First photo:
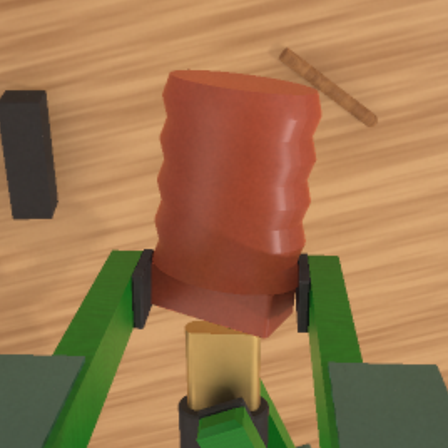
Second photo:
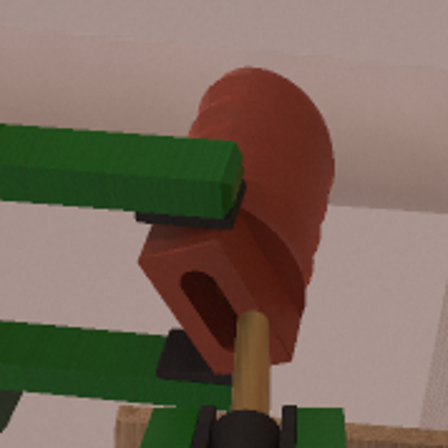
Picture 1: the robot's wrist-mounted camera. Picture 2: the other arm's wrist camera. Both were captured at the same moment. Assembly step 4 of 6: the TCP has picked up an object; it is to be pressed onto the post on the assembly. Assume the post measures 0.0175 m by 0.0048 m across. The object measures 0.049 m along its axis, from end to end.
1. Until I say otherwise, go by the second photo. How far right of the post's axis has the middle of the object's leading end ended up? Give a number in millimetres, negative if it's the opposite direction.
-6.4
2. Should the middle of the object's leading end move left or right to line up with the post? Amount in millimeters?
Right, 6.4 mm
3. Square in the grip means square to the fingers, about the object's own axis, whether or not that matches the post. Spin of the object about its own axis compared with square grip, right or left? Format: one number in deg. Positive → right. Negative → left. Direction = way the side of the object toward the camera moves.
-23
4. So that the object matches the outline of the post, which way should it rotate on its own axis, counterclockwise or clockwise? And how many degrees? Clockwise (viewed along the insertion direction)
Counterclockwise, 24°
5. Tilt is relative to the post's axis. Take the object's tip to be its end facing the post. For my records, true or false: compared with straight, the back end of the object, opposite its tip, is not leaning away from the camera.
True
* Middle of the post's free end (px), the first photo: (223,327)
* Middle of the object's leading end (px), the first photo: (221,308)
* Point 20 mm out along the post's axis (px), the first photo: (222,251)
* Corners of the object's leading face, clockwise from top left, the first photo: (147,304), (182,280), (294,312), (266,340)
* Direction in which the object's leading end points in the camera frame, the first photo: [-0.10, 0.95, 0.31]
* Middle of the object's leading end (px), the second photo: (217,313)
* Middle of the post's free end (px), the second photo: (254,354)
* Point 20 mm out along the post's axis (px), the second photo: (258,274)
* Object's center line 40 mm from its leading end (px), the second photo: (262,163)
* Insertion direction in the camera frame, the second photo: [0.00, 0.70, -0.72]
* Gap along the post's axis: 9.7 mm
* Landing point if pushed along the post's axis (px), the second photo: (213,353)
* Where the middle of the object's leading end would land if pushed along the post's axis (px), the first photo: (221,344)
